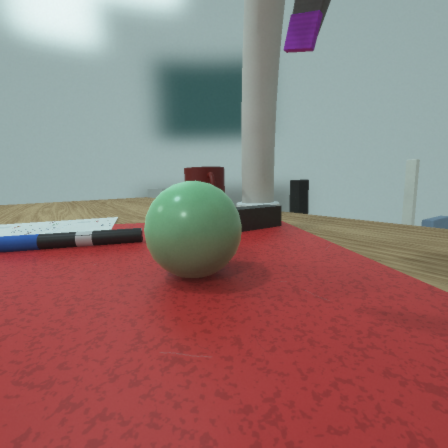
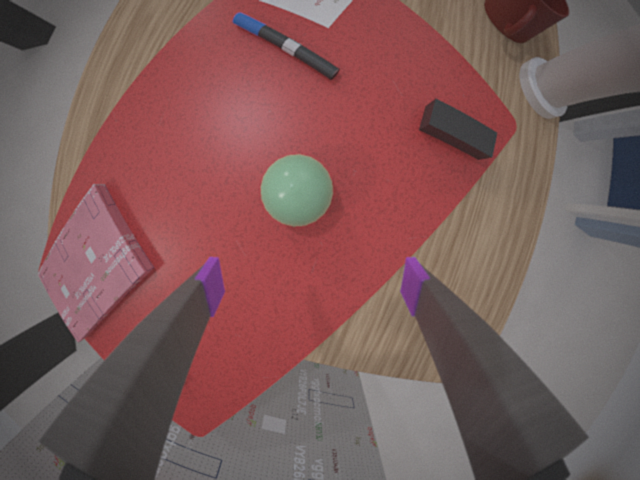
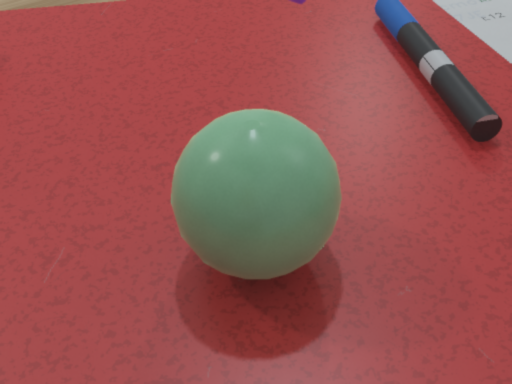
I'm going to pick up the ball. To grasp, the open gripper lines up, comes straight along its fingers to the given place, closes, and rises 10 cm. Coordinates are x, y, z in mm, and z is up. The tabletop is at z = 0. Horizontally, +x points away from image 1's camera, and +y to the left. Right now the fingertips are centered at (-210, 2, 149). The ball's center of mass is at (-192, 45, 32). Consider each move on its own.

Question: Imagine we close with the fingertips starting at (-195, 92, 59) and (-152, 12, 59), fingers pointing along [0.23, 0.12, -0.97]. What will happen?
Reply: It slips out of the fingers as they lift.

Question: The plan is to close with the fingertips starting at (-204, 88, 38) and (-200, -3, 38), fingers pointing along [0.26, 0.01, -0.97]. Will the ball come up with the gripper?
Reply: Yes

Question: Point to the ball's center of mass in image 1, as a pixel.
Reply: (193, 229)

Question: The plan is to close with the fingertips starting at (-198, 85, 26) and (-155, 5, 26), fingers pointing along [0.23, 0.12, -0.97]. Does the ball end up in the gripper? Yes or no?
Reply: Yes

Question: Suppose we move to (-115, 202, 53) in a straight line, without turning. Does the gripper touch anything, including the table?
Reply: No.

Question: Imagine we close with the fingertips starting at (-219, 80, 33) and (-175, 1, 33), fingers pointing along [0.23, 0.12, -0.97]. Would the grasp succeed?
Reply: Yes.
